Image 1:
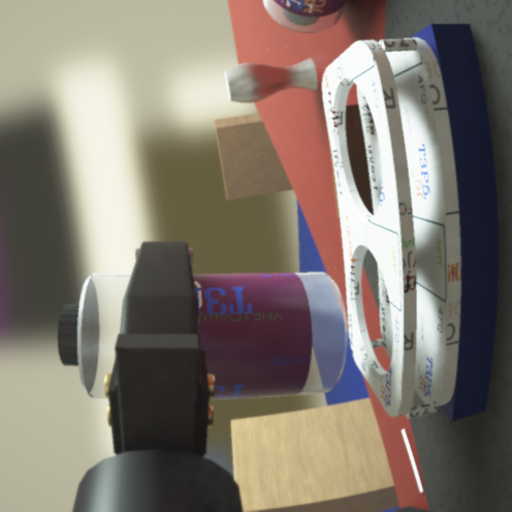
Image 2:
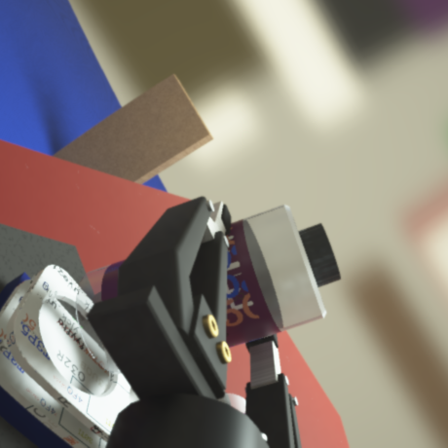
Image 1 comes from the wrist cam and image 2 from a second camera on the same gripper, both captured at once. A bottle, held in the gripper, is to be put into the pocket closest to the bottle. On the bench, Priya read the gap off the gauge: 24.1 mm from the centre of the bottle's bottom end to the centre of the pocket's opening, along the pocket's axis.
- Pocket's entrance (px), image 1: (369, 312)
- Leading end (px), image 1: (325, 332)
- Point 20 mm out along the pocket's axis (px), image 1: (331, 318)
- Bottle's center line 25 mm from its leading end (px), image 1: (277, 334)
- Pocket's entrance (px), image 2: (81, 342)
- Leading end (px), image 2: (105, 322)
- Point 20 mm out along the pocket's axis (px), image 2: (106, 329)
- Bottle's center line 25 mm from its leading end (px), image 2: (144, 311)
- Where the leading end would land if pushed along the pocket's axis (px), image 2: (74, 339)
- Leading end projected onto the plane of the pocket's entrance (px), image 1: (371, 324)
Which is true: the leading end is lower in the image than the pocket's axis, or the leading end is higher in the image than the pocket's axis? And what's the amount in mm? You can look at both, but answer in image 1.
6.1 mm lower
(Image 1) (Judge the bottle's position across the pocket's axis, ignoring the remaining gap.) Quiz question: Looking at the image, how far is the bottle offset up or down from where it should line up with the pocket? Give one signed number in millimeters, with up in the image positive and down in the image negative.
-6.1 mm
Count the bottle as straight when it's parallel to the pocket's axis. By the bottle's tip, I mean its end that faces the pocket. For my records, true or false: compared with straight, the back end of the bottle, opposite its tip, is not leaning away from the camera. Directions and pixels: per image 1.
True
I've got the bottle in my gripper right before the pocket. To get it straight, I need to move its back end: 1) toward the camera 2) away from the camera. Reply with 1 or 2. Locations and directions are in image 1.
2
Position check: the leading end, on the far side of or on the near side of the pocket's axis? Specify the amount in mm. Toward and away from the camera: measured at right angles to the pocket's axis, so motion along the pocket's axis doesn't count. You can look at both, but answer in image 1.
0.6 mm to the near side
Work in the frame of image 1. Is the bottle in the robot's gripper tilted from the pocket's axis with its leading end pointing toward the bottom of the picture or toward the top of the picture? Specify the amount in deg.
6 degrees down
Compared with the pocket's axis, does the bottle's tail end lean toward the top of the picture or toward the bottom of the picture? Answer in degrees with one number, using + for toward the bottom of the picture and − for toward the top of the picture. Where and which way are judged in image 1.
-6
